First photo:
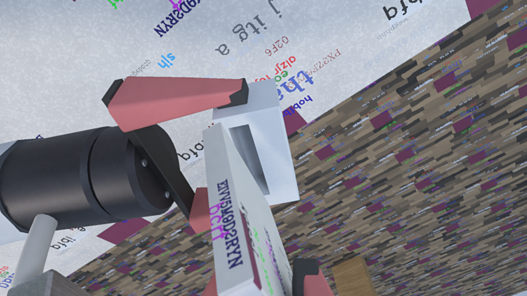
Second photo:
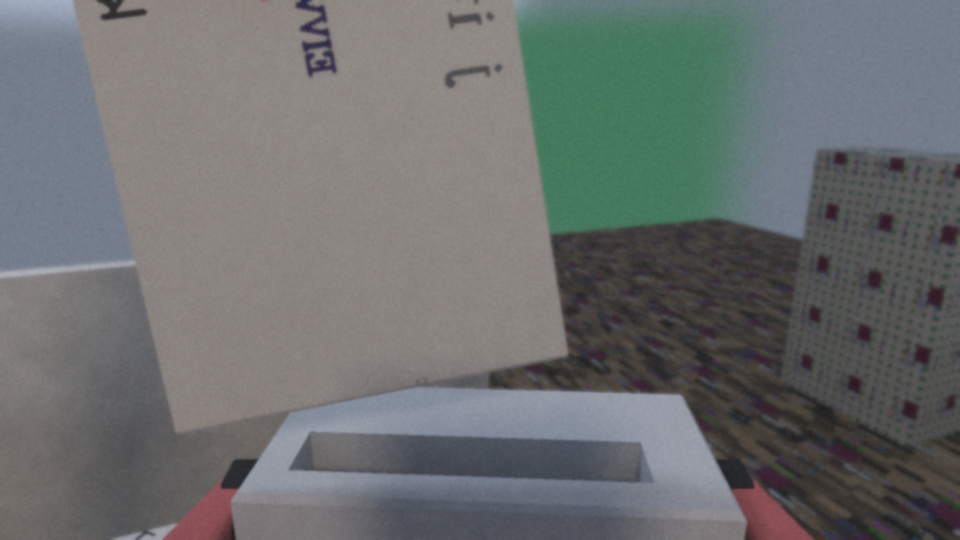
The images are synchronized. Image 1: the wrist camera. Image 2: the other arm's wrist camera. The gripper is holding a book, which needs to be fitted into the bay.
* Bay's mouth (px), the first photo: [251, 164]
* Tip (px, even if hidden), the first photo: [238, 169]
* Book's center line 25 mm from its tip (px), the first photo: [244, 196]
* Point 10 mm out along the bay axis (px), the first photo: [252, 176]
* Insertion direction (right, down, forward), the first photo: [-0.08, -0.66, 0.75]
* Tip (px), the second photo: [381, 386]
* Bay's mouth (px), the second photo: [471, 455]
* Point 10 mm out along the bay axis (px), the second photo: [470, 408]
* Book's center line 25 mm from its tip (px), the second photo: [353, 242]
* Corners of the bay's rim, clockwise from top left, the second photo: [310, 431], [640, 442], [654, 483], [287, 470]
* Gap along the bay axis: 17 mm
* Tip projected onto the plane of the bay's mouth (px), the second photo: [385, 469]
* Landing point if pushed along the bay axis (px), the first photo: [237, 149]

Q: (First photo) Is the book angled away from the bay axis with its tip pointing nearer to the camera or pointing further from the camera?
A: Further

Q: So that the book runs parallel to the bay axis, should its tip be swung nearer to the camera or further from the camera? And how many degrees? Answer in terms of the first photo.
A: Nearer, 12°

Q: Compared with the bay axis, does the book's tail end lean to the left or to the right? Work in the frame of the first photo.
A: Right

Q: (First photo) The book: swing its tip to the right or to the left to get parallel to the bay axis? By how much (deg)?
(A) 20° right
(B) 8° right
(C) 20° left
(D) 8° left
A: B

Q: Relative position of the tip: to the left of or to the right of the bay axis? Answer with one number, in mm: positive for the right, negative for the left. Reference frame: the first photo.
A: -8

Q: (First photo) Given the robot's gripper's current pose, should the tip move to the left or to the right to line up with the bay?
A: Right

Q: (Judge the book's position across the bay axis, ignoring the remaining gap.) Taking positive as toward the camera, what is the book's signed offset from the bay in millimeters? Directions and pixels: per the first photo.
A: +14 mm

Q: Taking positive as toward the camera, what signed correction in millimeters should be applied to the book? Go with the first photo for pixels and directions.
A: -14 mm

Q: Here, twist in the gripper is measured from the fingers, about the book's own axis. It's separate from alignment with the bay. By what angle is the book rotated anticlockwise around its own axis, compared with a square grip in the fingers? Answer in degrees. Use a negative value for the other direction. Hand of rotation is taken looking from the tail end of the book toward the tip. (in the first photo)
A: 24

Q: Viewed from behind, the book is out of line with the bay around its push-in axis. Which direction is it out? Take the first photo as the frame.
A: Counterclockwise

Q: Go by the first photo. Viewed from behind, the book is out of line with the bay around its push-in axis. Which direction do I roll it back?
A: Clockwise
